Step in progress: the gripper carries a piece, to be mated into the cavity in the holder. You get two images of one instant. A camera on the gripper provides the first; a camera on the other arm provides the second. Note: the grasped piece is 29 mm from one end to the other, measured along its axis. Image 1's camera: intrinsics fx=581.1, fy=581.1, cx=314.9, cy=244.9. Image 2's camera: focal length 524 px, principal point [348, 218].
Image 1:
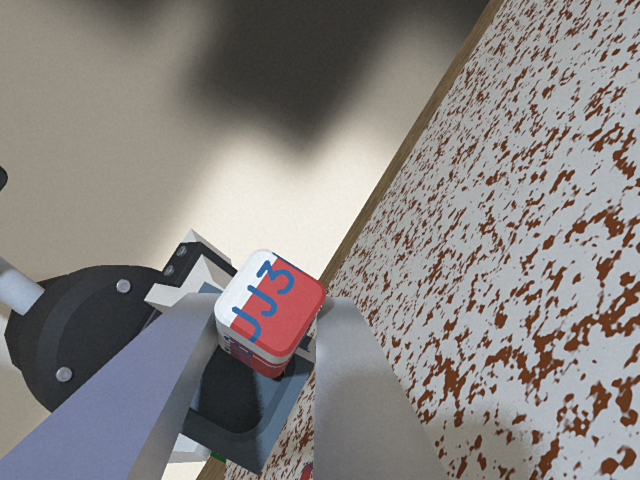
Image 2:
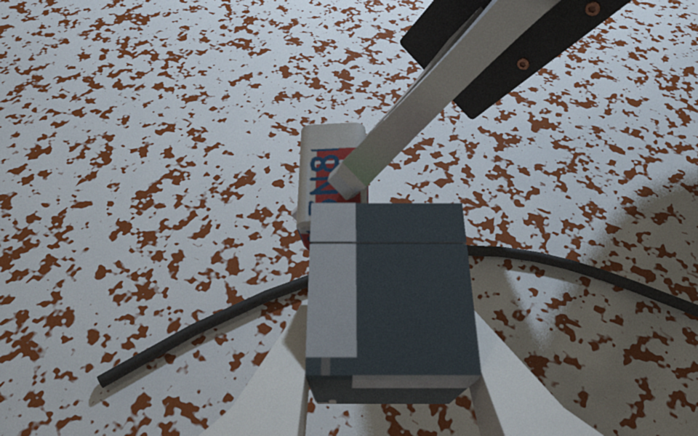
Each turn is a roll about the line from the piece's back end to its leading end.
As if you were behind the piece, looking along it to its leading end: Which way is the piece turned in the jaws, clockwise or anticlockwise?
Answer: Clockwise
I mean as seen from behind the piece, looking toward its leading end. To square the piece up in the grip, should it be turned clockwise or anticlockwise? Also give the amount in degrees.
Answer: Anticlockwise, 30.0°
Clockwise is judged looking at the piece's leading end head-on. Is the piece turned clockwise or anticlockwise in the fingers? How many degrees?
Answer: Anticlockwise, 30.0°
